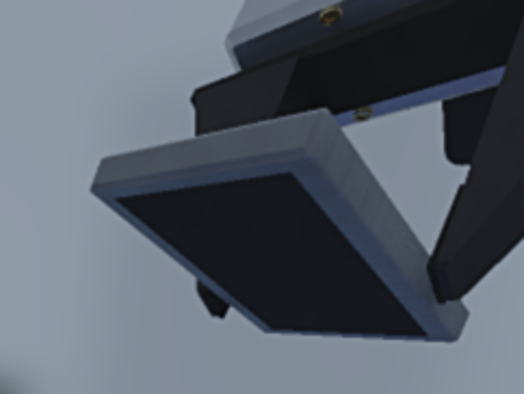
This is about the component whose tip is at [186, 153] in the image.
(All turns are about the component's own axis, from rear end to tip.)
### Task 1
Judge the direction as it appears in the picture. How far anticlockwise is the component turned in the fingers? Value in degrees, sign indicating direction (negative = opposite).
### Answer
-7
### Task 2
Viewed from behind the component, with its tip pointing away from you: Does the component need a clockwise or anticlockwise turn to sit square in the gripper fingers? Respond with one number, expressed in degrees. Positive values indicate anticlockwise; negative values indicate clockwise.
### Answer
-7
